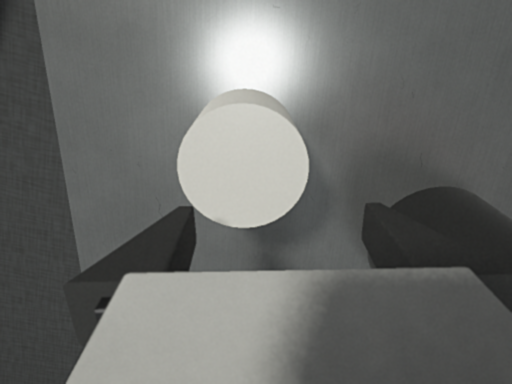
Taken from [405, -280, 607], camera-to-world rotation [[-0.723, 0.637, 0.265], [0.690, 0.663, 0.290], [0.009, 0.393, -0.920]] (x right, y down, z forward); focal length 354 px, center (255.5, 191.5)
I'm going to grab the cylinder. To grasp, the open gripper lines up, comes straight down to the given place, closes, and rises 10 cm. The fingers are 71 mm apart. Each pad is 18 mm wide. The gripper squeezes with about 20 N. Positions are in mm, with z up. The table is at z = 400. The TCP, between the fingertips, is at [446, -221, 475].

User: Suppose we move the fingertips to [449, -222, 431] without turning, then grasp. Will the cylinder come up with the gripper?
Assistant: No

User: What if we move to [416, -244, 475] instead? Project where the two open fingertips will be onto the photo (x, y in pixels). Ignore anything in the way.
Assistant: [206, 137] and [392, 133]

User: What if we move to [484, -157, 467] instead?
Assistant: [239, 338] and [374, 336]

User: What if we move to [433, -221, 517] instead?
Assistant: [204, 264] and [438, 260]

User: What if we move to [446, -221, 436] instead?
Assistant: [206, 189] and [341, 186]
